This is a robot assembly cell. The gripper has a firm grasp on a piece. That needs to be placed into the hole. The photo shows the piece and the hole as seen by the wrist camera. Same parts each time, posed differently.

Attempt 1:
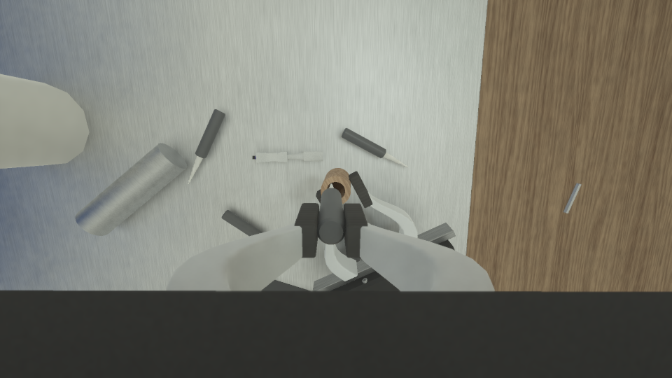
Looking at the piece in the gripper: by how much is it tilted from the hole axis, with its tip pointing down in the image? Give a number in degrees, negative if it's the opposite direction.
0
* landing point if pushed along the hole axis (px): (332, 180)
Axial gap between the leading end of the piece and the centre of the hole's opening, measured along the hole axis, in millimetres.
Unclear when looking along the axis: about 9 to 30 mm. A look from the side would settle it.

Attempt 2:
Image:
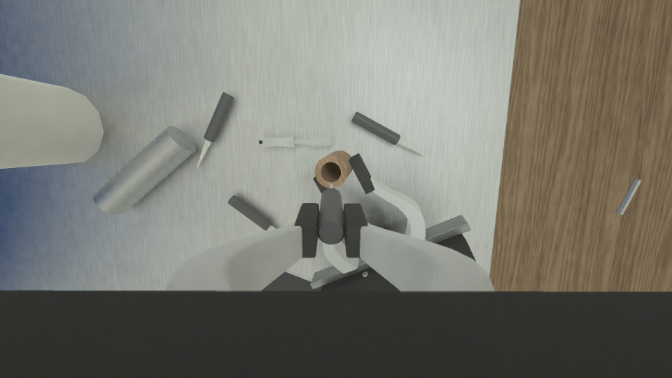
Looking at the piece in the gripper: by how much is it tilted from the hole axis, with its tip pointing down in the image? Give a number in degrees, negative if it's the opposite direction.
0
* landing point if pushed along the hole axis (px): (331, 184)
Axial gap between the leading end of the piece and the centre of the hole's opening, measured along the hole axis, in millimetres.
Unclear from this far: about 0 to 15 mm. A closer look would settle it.

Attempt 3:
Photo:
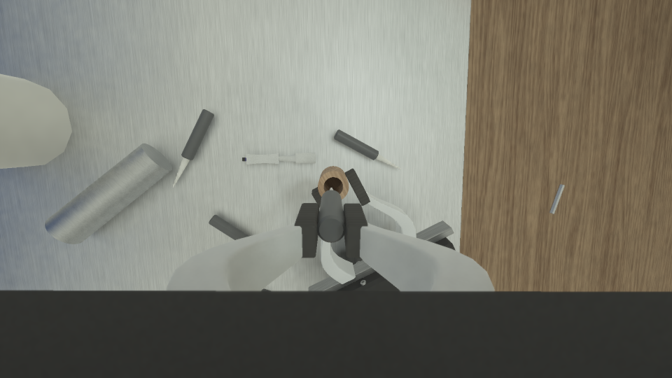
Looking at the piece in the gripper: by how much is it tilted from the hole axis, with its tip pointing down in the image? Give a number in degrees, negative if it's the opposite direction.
-1
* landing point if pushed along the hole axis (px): (331, 186)
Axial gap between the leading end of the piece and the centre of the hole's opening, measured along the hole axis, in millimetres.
Unclear when looking along the axis: about 3 to 23 mm. A look from the side would settle it.

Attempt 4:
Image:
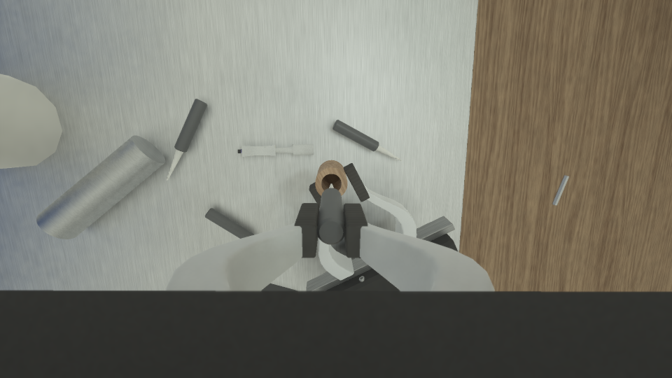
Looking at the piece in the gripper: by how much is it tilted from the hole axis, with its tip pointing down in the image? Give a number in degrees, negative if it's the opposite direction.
0
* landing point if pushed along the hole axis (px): (331, 183)
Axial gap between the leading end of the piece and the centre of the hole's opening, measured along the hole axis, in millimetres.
Unclear when looking along the axis: about 0 to 16 mm. A look from the side would settle it.

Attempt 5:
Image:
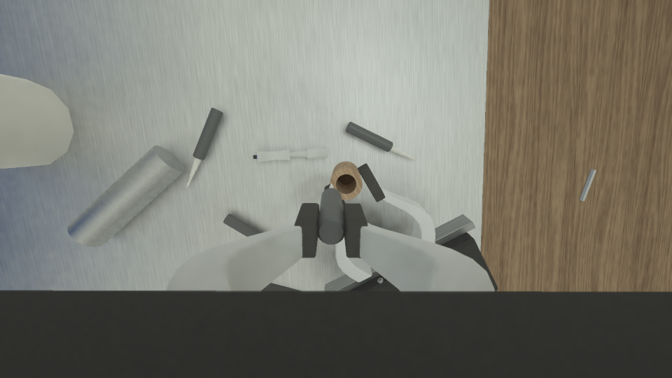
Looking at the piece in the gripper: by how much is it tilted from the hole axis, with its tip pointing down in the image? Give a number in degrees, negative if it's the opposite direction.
-1
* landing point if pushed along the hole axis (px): (331, 183)
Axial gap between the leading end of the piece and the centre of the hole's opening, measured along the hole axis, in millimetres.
Unclear when looking along the axis: about 0 to 16 mm. A look from the side would settle it.

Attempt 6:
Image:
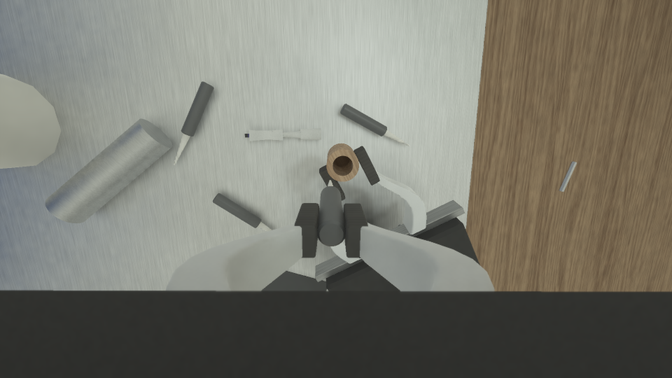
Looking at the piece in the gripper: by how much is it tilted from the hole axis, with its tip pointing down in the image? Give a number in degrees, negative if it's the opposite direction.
-1
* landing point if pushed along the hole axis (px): (330, 179)
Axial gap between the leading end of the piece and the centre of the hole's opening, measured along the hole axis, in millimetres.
Unclear when looking along the axis: about 0 to 19 mm. A look from the side would settle it.
